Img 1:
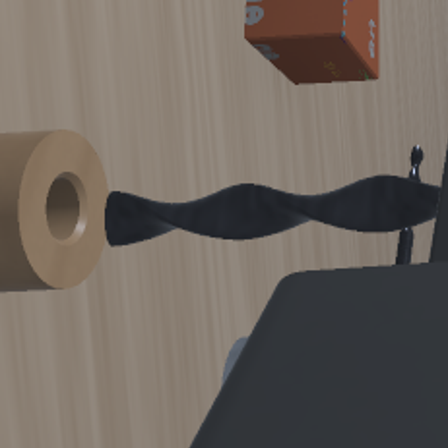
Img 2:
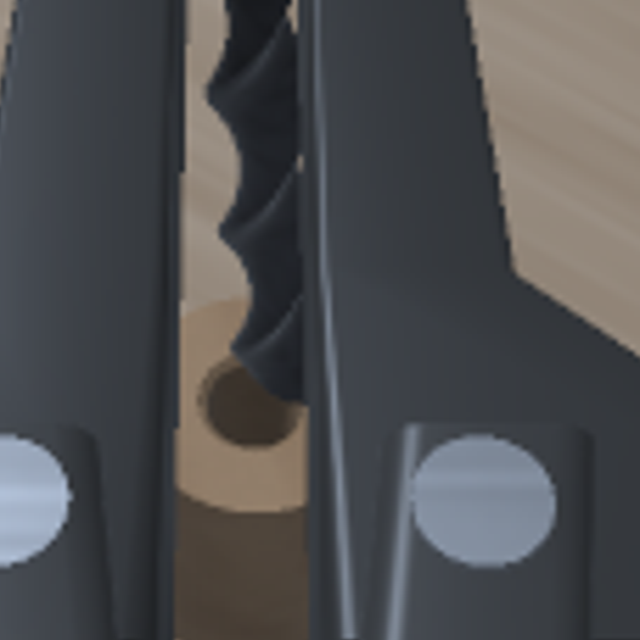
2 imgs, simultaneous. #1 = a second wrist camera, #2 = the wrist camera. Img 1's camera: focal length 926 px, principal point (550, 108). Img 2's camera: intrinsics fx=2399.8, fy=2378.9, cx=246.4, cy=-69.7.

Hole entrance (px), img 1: (67, 208)
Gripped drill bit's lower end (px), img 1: (112, 218)
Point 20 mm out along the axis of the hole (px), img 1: (281, 197)
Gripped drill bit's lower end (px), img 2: (276, 374)
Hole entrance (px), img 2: (255, 401)
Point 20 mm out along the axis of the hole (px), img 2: (267, 206)
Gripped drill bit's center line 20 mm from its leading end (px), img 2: (263, 192)
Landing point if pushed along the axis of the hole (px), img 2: (273, 409)
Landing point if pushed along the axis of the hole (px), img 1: (70, 221)

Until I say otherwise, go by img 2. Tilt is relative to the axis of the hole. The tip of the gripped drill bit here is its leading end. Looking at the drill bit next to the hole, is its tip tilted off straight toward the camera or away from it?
Its tip is tilted off away from the camera.

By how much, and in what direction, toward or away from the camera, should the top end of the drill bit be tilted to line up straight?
4° away from the camera

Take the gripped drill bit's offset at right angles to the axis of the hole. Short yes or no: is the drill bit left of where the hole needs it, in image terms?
No

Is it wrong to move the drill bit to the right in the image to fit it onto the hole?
Yes

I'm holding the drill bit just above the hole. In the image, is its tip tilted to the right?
Yes
